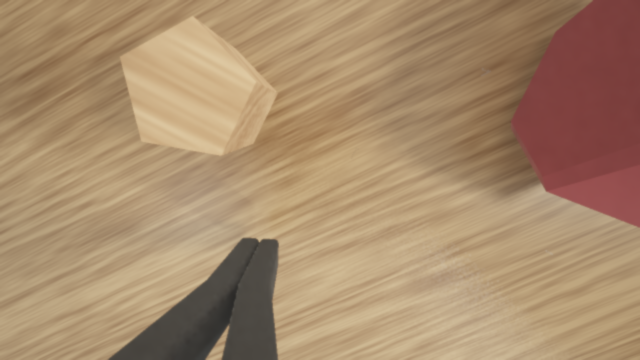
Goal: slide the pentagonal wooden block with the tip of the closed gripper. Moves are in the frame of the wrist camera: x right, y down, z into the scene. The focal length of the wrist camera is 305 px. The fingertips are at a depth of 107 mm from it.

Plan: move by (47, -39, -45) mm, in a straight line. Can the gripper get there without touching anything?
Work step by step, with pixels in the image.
Path of the gripper's tip: (259, 253) to (443, 115)
Height above the table: 17 mm to 52 mm
Nothing is in the way.
Answer: Yes
